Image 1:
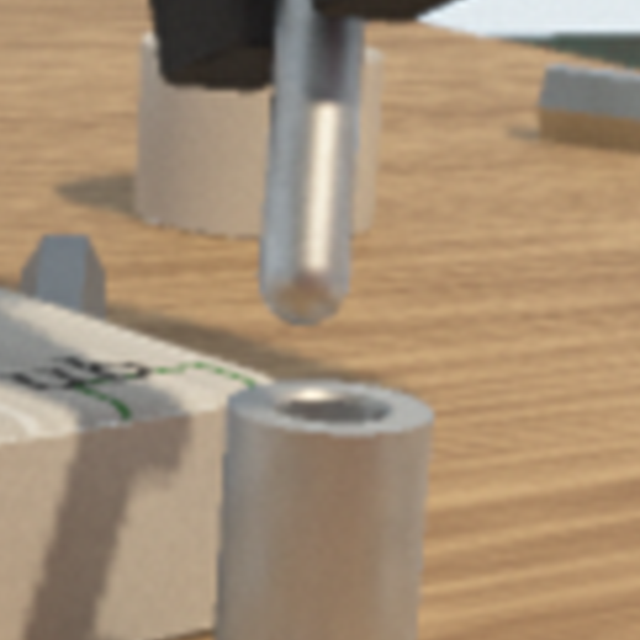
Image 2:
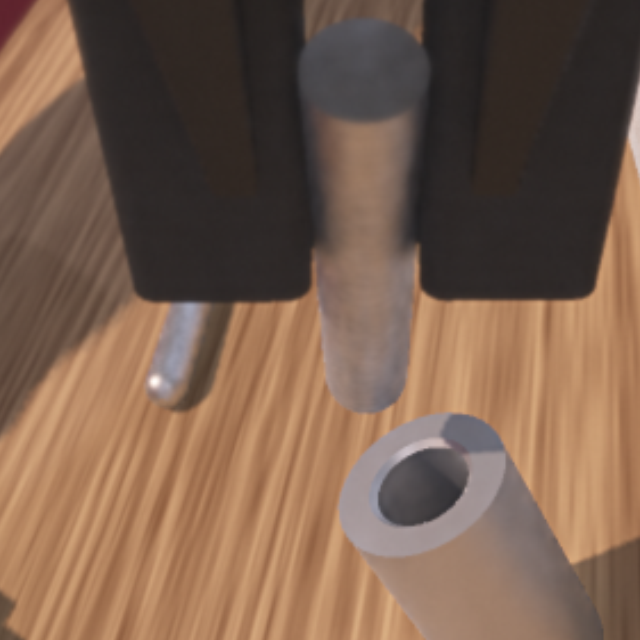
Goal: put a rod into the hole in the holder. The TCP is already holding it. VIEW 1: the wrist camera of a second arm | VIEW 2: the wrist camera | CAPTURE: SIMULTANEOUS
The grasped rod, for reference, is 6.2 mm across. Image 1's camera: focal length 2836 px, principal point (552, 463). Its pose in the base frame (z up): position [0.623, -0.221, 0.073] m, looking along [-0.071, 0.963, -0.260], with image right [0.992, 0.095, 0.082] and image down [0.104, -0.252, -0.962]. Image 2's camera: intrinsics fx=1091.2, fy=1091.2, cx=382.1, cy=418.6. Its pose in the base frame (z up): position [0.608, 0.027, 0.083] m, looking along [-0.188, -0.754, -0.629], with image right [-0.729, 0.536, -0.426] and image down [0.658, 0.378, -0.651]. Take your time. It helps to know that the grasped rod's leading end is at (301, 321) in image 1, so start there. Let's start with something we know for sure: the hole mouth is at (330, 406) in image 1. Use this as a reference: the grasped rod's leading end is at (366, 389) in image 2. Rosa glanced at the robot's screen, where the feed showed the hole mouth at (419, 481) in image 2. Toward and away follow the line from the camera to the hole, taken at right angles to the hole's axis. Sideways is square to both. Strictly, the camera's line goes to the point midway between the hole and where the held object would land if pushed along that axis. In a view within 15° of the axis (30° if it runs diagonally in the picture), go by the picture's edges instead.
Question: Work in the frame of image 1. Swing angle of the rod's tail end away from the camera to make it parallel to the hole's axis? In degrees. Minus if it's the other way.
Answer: -34
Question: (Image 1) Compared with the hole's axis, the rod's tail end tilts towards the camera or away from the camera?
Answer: away
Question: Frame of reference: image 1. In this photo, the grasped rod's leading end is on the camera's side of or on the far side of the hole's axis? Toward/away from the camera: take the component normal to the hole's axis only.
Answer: camera's side
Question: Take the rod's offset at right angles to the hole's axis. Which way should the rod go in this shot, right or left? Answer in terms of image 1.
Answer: It should go right.
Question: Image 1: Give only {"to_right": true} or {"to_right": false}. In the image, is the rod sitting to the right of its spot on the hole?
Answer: {"to_right": false}
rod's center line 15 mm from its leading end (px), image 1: (315, 116)
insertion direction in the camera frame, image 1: [-0.08, 0.96, 0.26]
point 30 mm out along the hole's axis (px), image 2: (219, 177)
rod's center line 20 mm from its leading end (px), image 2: (365, 254)
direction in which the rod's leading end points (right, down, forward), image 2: [-0.01, 0.38, 0.92]
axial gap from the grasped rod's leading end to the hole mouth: 0.67 cm
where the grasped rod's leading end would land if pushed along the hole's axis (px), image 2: (402, 444)
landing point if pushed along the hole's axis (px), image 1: (295, 420)
